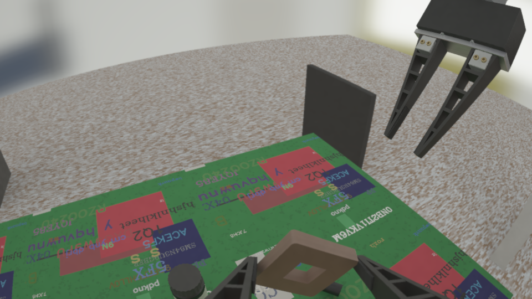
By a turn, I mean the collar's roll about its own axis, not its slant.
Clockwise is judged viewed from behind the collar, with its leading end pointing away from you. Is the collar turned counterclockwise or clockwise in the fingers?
Clockwise
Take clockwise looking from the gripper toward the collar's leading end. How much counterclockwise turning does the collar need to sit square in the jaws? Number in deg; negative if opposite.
29
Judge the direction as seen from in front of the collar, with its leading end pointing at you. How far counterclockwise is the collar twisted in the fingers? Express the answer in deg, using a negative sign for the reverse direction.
29
